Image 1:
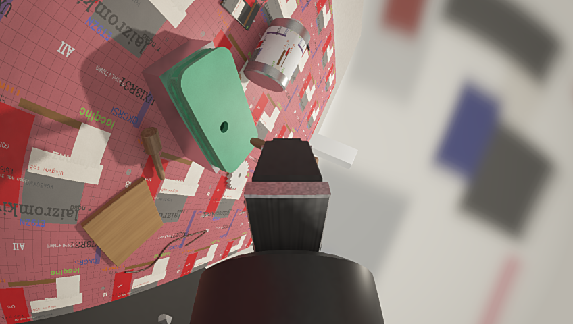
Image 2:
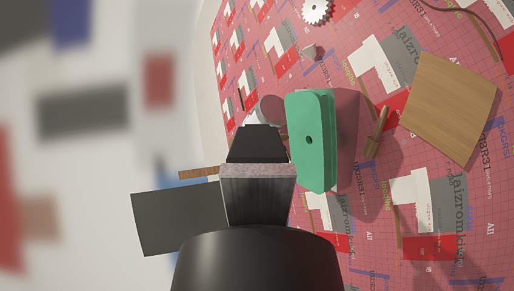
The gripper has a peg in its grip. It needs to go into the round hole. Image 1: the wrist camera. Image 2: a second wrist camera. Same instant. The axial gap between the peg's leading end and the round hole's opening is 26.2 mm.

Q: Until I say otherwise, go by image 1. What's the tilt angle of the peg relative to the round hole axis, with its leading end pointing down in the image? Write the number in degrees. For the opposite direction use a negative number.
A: -7

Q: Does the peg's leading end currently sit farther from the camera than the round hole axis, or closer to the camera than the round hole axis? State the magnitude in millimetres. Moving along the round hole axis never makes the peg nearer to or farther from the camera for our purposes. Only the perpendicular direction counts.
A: 9 mm farther

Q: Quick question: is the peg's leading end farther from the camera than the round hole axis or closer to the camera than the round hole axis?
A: Farther

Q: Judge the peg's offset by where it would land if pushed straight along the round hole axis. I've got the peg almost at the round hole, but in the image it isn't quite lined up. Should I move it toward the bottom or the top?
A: top

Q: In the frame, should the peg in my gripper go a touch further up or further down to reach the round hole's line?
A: up

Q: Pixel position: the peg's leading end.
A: (251, 140)

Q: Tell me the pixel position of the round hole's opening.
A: (224, 127)

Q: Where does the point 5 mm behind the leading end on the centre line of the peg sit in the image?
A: (256, 142)

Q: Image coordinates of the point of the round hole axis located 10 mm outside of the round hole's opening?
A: (232, 129)

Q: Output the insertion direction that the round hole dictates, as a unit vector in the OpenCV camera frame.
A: [-0.87, -0.28, 0.42]

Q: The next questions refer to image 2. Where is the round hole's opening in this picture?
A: (309, 140)

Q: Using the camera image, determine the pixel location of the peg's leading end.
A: (287, 137)

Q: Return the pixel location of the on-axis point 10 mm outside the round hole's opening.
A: (302, 142)

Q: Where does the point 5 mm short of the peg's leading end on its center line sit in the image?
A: (283, 137)

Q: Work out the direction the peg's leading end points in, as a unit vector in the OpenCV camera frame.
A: [0.85, -0.17, 0.50]

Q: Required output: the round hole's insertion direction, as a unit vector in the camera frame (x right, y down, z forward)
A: [0.87, -0.28, 0.41]

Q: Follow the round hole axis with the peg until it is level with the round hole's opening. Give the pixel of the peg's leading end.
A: (307, 130)

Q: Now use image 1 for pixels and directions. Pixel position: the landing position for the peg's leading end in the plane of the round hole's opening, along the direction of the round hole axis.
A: (229, 134)
